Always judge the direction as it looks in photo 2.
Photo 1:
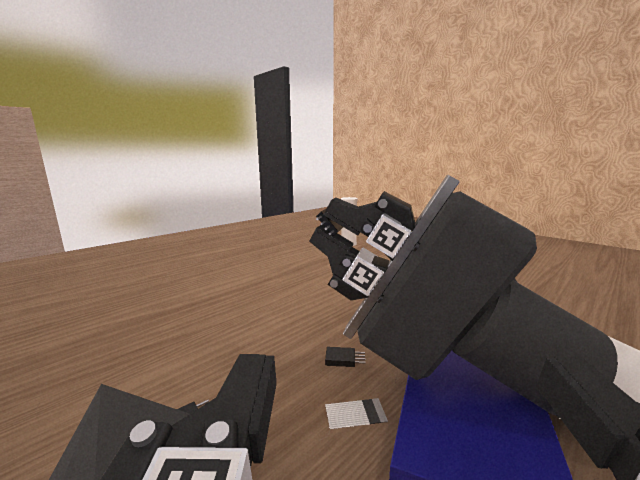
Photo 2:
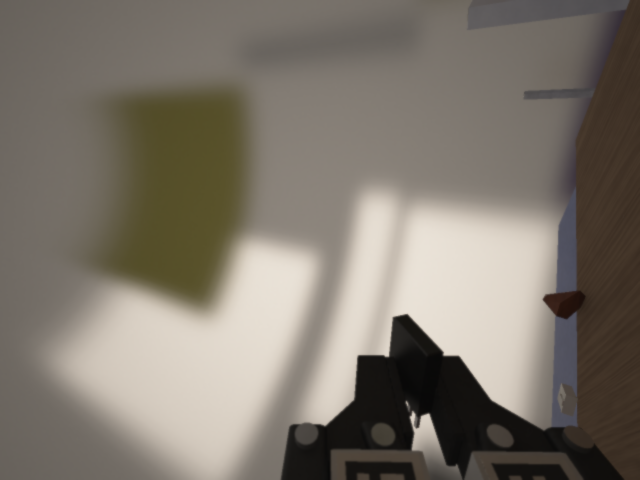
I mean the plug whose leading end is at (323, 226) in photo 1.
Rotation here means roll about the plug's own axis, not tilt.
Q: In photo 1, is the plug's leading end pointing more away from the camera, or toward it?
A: toward
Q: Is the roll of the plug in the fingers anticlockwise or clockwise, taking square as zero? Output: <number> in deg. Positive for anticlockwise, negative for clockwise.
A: 19
